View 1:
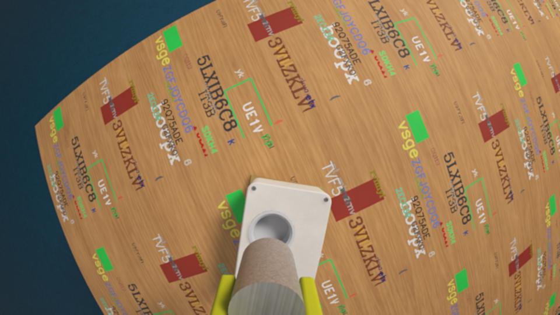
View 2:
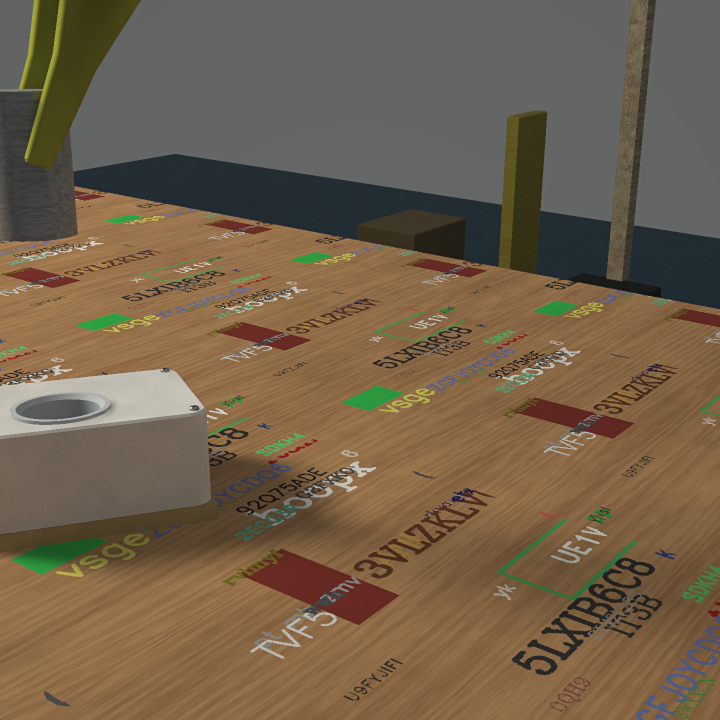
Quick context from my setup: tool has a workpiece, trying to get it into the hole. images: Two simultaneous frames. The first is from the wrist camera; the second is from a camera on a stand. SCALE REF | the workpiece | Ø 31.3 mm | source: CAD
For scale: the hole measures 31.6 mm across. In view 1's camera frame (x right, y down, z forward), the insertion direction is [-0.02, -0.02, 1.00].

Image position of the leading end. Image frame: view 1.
(267, 261)
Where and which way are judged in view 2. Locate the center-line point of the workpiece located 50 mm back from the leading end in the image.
(25, 103)
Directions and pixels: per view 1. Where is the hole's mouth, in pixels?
(271, 233)
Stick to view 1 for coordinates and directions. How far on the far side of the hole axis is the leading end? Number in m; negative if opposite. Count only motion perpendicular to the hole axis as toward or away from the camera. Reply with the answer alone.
-0.0043
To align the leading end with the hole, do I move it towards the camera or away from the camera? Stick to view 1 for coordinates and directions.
away
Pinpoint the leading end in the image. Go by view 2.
(36, 235)
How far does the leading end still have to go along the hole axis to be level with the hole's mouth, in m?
0.0709 m
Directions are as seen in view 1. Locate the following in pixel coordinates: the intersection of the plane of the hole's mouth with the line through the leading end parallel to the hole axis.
(268, 228)
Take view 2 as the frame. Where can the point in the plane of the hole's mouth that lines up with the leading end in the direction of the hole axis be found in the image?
(51, 409)
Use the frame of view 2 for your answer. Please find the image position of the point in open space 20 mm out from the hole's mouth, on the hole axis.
(56, 358)
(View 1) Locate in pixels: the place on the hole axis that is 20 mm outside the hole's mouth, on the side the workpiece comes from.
(271, 240)
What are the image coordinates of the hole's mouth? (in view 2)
(60, 406)
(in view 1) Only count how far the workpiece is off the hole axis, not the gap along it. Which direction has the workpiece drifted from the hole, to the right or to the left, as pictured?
It has drifted to the left.
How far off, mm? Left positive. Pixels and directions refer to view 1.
2.7 mm
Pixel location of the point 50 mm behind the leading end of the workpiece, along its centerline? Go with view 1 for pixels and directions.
(266, 307)
